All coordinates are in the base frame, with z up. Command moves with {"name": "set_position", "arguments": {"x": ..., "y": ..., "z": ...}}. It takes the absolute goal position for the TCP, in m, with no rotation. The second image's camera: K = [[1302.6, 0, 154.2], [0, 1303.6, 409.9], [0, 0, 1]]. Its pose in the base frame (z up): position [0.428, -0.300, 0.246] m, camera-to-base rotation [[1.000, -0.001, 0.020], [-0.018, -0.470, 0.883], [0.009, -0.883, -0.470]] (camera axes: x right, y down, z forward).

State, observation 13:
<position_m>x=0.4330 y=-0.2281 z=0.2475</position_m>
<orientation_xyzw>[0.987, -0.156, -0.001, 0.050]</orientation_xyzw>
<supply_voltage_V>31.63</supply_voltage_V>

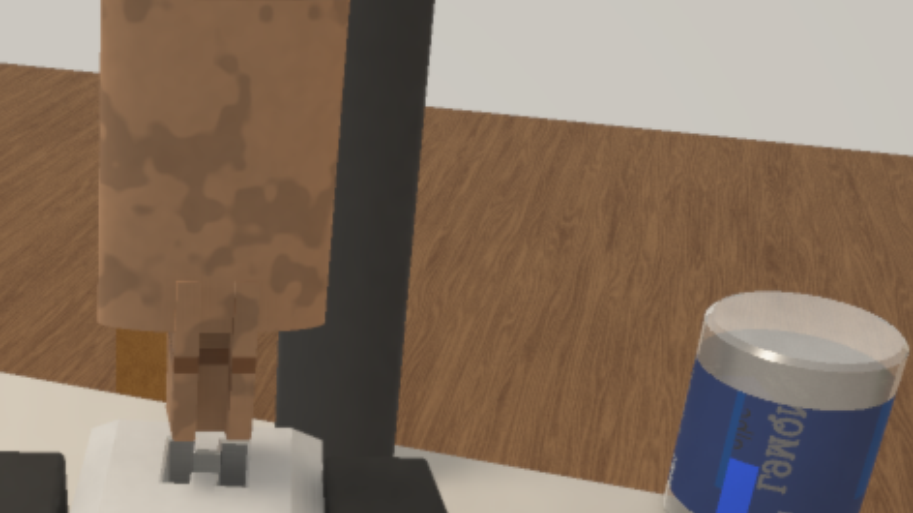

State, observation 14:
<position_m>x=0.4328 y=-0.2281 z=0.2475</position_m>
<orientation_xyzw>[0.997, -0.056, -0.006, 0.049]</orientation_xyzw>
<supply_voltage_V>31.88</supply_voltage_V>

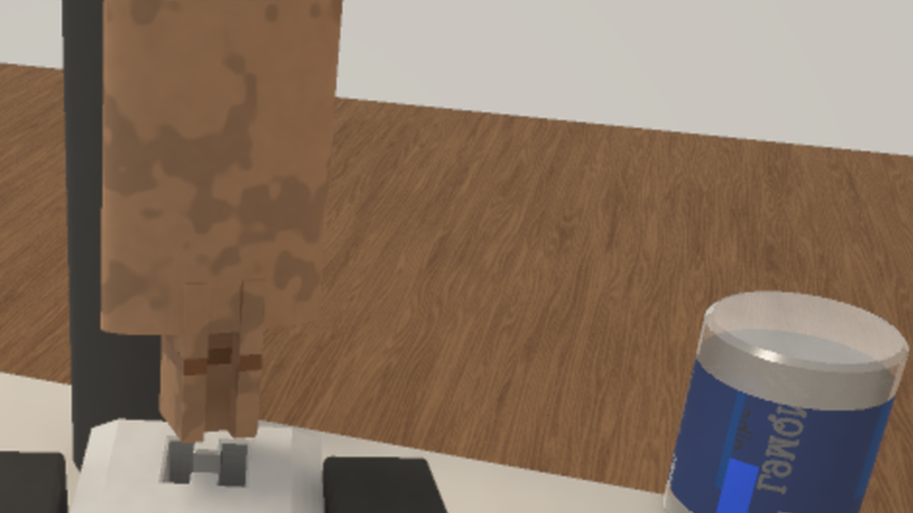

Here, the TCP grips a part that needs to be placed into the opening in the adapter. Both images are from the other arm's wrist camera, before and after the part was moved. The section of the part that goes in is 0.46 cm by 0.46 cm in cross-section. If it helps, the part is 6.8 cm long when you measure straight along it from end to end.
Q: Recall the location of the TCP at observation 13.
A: x=0.4330 y=-0.2281 z=0.2475
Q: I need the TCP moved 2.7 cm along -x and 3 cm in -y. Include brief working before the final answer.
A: Now at x=0.4328 y=-0.2281 z=0.2475
Move by x=-0.0270 y=-0.0300 z=0.0000
x: 0.4328 - 0.0270 = 0.4058
y: -0.2281 - 0.0300 = -0.2581
z: 0.2475 + 0.0000 = 0.2475
Answer: {"name": "set_position", "arguments": {"x": 0.4058, "y": -0.2581, "z": 0.2475}}
